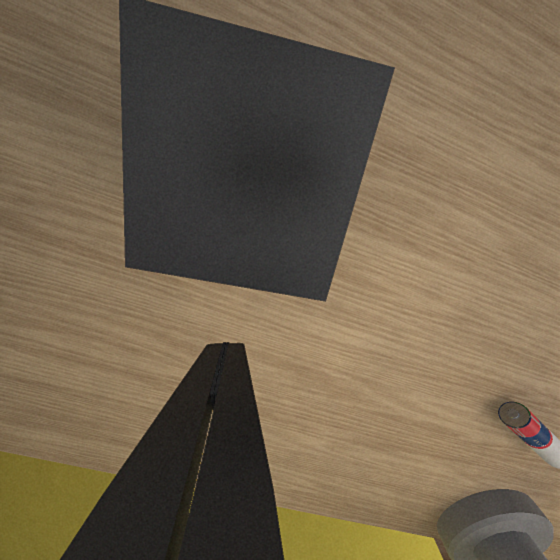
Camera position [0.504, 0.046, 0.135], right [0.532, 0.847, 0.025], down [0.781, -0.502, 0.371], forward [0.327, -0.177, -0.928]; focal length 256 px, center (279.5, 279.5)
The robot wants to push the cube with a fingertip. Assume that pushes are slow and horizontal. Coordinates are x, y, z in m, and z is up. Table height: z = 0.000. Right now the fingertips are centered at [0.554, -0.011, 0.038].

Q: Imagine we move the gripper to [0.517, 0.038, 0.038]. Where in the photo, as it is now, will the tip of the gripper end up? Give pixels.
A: [275, 220]

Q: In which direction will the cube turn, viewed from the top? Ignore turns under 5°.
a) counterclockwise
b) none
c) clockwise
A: a

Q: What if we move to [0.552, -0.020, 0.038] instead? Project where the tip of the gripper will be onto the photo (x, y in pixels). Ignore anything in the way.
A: [207, 355]

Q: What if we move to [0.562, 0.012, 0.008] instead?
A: [277, 307]
